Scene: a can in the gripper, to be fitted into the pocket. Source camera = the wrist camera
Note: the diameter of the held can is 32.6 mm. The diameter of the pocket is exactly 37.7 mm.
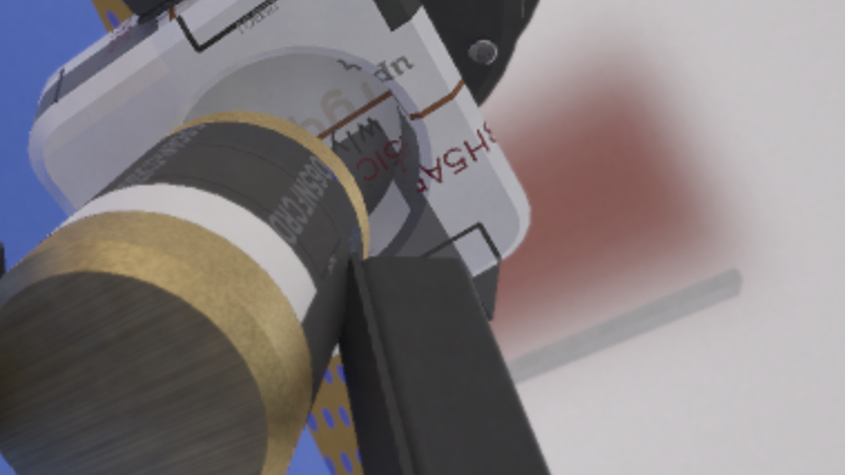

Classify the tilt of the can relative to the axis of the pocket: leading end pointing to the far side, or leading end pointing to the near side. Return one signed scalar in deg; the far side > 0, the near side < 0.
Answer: +9
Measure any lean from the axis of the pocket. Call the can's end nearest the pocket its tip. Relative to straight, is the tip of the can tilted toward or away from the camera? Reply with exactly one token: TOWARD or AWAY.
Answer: AWAY
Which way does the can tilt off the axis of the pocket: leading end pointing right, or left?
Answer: right
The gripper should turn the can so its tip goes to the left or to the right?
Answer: So the tip goes to the left.
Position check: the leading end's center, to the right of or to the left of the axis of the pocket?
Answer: left
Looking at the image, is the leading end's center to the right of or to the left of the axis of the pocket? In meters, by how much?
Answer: left, 0.0078 m
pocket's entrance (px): [294, 183]
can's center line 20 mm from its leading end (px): [205, 288]
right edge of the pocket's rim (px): [420, 144]
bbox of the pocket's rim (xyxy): [166, 56, 422, 295]
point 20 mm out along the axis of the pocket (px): [315, 243]
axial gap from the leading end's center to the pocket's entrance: 0.0146 m
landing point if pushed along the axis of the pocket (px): [238, 185]
